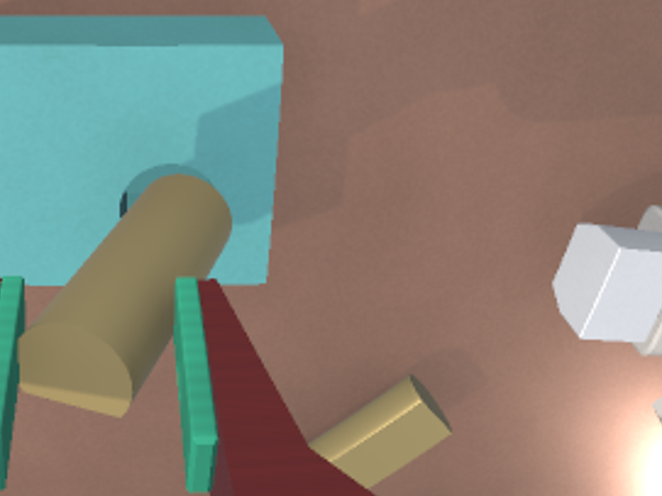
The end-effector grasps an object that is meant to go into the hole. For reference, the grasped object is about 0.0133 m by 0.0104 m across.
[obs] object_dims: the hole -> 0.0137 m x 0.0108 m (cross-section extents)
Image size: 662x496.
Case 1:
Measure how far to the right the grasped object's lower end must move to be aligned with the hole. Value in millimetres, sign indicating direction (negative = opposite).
-1.8
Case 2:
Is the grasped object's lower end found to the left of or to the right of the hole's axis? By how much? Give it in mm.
Right, 1.8 mm
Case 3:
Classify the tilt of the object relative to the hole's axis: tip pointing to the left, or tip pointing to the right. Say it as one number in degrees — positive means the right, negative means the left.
+22
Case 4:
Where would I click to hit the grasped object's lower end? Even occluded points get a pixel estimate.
(184, 218)
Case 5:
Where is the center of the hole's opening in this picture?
(169, 208)
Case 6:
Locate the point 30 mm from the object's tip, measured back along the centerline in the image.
(99, 338)
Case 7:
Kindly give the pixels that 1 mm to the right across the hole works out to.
7.3
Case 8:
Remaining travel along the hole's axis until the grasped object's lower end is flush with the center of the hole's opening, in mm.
2.6 mm
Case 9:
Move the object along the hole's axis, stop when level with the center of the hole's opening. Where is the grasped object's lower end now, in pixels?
(182, 209)
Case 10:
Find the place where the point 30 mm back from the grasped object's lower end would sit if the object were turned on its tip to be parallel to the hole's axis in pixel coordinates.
(205, 346)
